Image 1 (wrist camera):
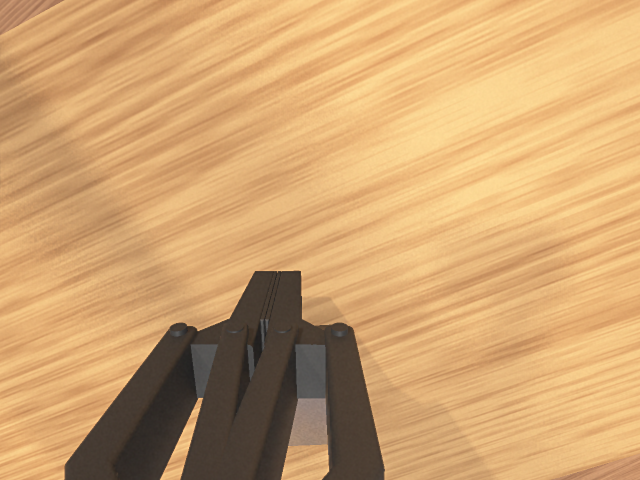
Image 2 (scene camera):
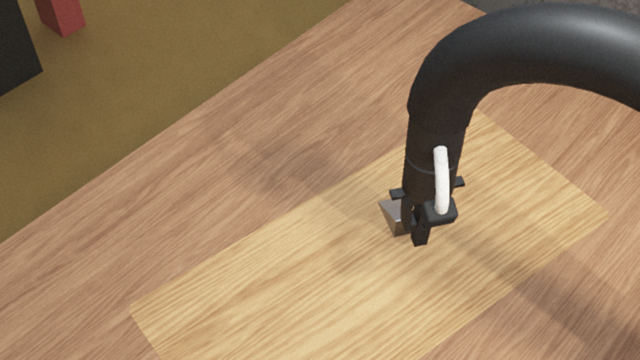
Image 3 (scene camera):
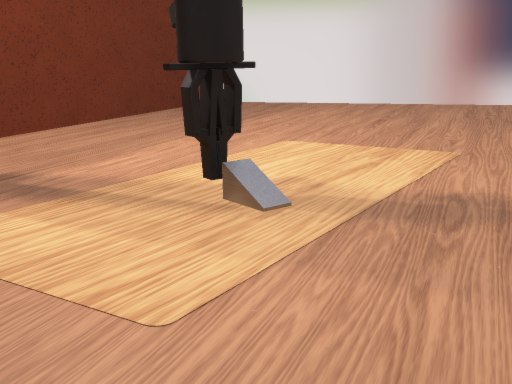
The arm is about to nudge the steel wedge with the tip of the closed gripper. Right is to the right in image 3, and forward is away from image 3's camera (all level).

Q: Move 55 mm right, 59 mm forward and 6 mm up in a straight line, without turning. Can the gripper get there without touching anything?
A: Yes
